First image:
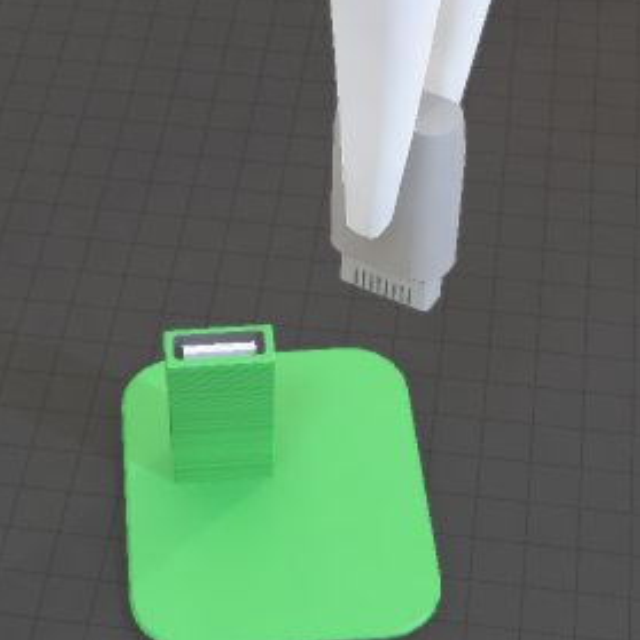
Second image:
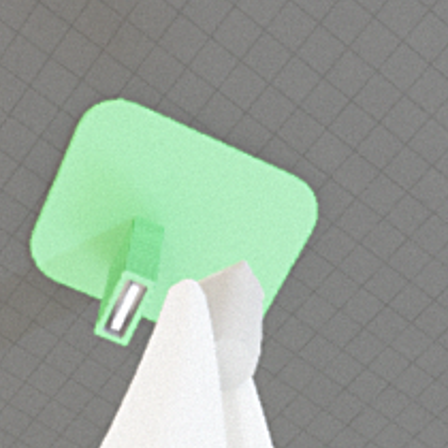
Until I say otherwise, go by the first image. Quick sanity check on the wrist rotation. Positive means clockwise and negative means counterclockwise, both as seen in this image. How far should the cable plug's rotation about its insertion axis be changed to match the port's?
-36°
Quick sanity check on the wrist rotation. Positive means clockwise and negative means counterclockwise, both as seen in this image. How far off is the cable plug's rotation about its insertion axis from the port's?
36°
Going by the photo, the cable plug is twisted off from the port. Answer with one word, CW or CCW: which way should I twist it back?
CCW
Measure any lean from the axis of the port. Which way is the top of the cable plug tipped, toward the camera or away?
away
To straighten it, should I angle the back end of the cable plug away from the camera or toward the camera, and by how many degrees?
Toward the camera, 4 degrees
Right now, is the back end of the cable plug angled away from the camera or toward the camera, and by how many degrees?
Away from the camera, 4 degrees
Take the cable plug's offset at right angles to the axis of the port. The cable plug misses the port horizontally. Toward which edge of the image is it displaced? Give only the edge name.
right
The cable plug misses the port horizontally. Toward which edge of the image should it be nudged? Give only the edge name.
left
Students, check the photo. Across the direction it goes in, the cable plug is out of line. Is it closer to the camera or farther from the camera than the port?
Closer
